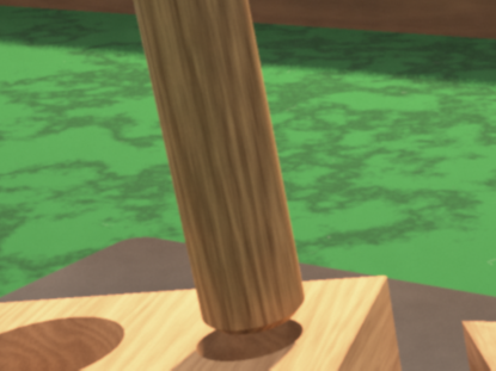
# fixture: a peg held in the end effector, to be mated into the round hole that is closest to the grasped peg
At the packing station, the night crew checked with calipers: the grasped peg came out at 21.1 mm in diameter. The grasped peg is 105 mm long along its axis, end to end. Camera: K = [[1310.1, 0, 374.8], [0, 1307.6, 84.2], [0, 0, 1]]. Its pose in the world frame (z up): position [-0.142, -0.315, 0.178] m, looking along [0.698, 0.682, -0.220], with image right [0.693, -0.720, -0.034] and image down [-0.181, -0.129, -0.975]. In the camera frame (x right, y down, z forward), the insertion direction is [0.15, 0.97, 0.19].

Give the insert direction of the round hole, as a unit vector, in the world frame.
[0.06, -0.10, -0.99]
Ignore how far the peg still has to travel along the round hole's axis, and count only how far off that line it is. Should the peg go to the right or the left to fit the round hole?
It should go to the left.
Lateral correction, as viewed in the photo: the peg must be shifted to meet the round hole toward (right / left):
Left
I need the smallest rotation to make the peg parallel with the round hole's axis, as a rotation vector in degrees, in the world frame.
[-2, 3, 0]
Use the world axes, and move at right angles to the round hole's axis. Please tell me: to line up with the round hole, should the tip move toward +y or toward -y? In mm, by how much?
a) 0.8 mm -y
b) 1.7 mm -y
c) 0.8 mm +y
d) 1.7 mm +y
c
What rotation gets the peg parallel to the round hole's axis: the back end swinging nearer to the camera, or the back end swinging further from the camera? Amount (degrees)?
Further, 3°
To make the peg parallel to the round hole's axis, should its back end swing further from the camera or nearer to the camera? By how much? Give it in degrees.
Further, 3°
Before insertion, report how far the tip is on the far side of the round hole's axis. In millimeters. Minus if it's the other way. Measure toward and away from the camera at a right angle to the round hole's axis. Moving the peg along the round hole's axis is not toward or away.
0.4
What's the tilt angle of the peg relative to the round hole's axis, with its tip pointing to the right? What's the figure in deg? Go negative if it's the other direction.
1
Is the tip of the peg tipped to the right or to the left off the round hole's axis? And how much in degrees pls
Right, 1°
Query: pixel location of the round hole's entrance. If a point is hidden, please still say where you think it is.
(249, 338)
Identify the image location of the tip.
(255, 315)
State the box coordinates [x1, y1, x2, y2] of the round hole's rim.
[196, 317, 302, 361]
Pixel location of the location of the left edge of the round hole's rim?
(196, 349)
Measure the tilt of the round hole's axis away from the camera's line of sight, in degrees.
69°
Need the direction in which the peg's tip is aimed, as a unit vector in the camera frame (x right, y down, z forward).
[0.16, 0.95, 0.25]
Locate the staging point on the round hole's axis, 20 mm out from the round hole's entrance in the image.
(232, 245)
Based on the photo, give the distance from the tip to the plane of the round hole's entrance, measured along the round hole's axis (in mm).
4.5 mm
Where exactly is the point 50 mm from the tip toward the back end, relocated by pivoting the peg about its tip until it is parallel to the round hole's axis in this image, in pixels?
(212, 75)
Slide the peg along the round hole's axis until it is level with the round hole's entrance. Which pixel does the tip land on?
(258, 335)
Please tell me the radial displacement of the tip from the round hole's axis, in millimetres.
2.0 mm
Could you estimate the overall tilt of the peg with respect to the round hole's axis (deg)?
4°
